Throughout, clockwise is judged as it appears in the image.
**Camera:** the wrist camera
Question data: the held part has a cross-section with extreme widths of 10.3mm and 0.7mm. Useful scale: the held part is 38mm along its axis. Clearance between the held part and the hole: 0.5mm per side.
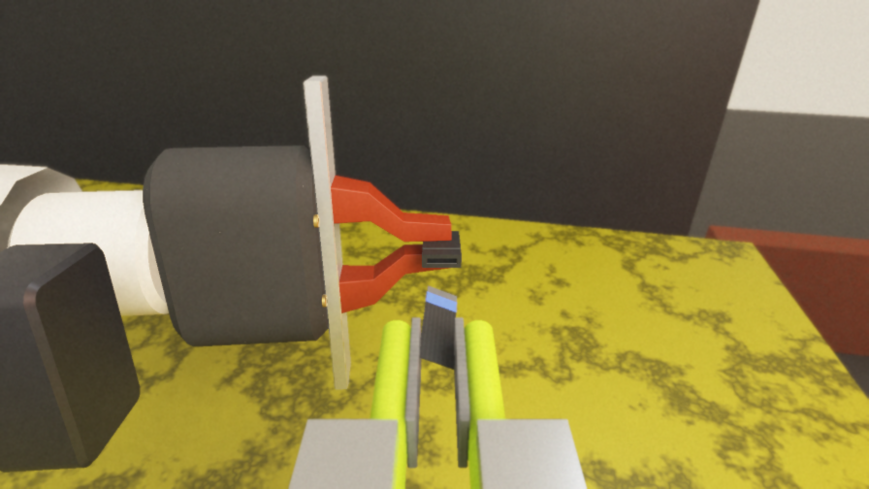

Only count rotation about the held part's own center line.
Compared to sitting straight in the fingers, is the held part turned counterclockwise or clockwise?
clockwise

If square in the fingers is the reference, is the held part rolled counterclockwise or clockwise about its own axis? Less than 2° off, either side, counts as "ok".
clockwise
